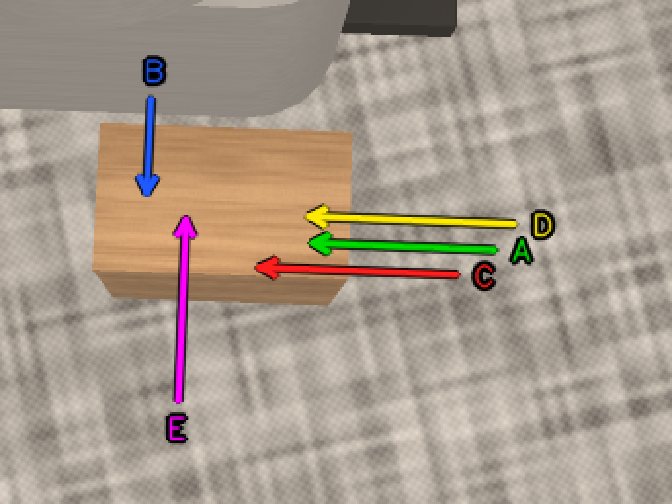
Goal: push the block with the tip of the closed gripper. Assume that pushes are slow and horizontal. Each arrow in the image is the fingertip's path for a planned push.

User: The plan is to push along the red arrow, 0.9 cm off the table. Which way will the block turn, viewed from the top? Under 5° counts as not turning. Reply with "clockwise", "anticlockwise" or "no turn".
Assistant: clockwise
